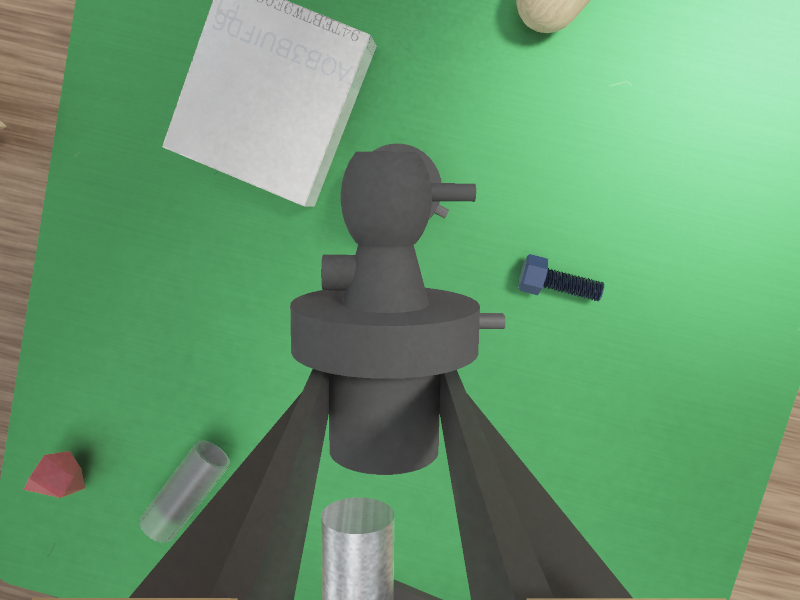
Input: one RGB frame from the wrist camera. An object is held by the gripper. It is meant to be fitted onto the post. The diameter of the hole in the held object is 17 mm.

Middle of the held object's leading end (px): [384, 451]
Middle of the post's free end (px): [357, 514]
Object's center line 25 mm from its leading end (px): [385, 338]
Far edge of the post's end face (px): [358, 497]
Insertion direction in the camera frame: [-0.01, 0.98, 0.21]
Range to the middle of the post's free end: 16.1 cm
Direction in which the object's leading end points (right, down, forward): [-0.01, 0.98, 0.21]
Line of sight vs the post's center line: 61°
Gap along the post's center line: 13.4 mm
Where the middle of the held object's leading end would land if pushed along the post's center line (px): [383, 508]

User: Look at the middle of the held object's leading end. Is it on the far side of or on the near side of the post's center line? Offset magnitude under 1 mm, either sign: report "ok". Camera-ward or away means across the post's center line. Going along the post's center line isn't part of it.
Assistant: Far side

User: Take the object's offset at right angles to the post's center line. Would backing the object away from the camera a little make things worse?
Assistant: Yes

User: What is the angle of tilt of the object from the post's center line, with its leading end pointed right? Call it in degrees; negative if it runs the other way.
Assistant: 0
